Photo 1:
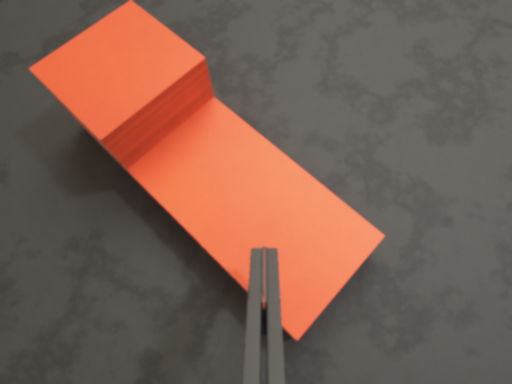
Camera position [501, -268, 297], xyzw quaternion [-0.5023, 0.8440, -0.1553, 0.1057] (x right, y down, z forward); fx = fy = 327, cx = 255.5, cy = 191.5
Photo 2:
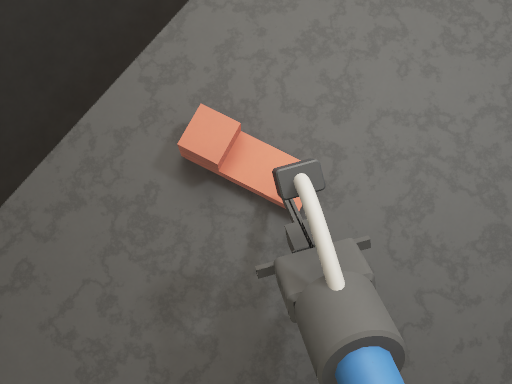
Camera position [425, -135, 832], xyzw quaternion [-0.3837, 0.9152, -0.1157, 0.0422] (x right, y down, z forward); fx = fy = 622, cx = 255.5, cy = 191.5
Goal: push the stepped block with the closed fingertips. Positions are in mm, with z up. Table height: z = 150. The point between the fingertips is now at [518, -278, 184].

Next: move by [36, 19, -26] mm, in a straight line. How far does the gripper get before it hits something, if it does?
About 22 mm

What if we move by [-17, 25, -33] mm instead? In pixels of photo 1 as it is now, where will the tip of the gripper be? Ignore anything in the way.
[229, 341]

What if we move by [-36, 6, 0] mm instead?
[304, 375]
